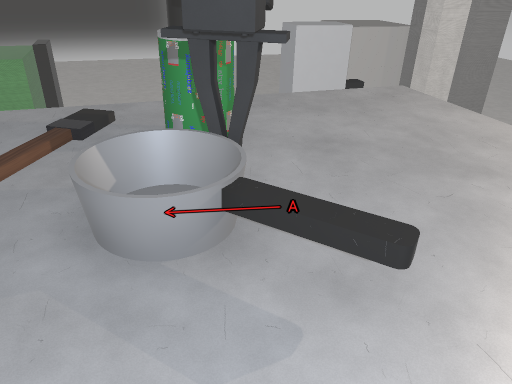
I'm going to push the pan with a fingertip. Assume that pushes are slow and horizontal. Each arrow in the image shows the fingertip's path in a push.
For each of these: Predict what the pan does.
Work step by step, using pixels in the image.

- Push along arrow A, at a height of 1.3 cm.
Center of mass: (174, 198)
Path: (279, 206) to (165, 212)
Looking along the push, its line passes 0.9 cm left of the center of mass.
Pushing on the left turns it clockwise.
Answer: It slides, and turns clockwise by about 15° (seen from above).
